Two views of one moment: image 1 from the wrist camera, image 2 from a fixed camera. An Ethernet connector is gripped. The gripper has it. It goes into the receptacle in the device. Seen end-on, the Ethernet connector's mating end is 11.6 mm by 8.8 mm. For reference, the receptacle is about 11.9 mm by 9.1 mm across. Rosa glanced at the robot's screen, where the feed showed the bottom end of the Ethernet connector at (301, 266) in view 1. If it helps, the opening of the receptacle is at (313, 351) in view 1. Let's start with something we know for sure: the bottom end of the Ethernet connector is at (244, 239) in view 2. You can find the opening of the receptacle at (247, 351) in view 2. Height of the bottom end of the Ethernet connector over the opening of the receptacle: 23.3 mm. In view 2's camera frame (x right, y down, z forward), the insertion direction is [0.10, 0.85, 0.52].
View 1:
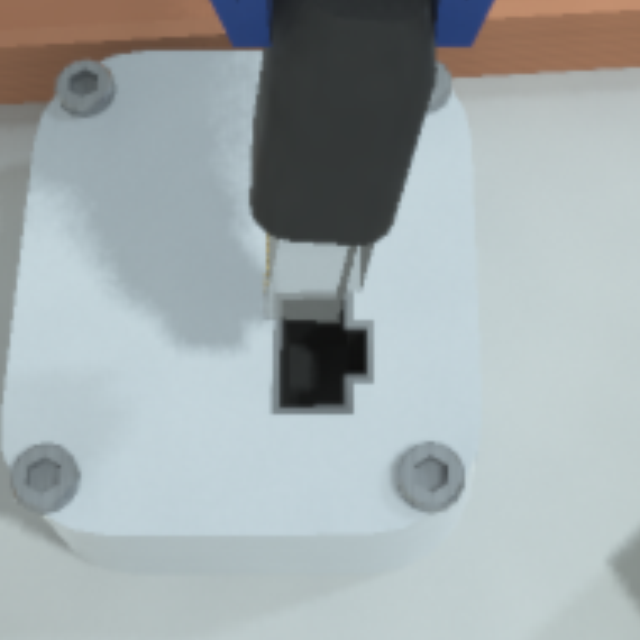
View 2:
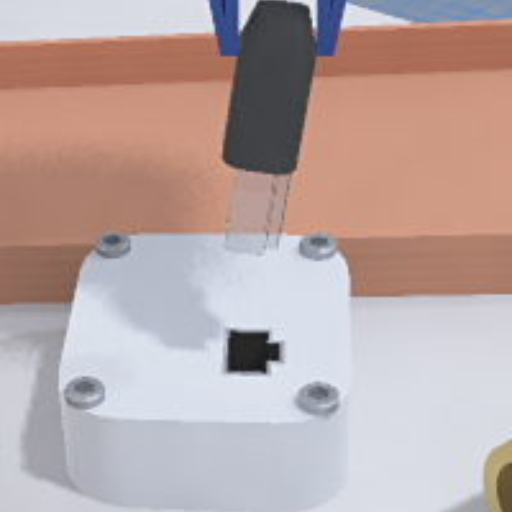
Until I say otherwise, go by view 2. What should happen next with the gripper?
Tilt the Ethernet connector's back end 10 degrees left and 10 degrees towards the camera, pivoting on its tip. Then push it straight in.
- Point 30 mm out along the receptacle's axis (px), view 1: (297, 238)
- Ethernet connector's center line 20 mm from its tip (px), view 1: (329, 135)
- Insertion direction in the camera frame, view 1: [0.02, 0.48, 0.88]
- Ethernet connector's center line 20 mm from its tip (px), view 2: (263, 128)
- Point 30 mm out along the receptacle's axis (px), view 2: (243, 206)
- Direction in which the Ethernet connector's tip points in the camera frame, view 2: [-0.09, 0.92, 0.39]
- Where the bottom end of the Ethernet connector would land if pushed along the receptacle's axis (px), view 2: (247, 351)
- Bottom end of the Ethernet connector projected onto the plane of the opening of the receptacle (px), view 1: (313, 350)
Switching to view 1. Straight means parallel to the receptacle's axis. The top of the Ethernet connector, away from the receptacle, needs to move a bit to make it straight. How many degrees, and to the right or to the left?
11° to the left
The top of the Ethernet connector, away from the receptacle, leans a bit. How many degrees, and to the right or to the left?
11° to the right
